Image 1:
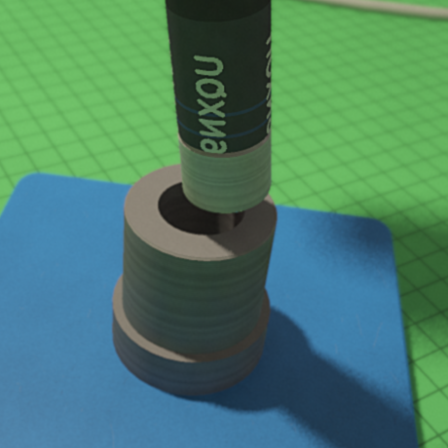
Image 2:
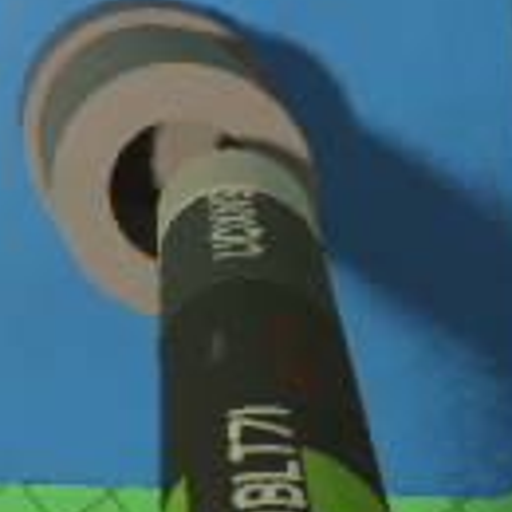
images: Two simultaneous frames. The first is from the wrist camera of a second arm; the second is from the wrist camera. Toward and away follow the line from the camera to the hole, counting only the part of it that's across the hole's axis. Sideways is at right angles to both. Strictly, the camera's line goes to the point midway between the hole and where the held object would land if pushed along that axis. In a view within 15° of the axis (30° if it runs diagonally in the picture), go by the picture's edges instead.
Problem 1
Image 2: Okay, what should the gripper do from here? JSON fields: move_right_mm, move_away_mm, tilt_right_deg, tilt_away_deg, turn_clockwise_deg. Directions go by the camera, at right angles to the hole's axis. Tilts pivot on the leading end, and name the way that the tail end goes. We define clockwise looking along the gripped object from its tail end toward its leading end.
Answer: {"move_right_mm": -3.4, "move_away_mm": -3.1, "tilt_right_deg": 8, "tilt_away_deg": 0, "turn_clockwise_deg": 0}
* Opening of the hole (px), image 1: (201, 206)
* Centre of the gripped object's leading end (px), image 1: (227, 187)
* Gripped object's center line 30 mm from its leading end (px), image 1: (220, 46)
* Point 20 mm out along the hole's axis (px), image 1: (210, 119)
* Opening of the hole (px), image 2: (184, 193)
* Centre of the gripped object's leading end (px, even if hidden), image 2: (234, 219)
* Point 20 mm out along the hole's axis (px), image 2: (213, 246)
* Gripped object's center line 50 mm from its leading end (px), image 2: (262, 427)
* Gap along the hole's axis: 6.3 mm
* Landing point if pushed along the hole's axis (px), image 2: (224, 203)
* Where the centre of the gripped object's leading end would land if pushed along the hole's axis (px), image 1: (223, 213)
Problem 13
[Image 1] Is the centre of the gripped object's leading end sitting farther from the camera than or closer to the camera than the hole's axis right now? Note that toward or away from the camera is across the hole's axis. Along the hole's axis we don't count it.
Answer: Closer
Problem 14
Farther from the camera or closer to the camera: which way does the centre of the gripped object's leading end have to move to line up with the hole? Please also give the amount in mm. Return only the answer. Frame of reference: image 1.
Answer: Farther, 1.3 mm
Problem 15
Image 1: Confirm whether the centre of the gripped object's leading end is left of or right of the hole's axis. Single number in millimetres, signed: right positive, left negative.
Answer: +4.5
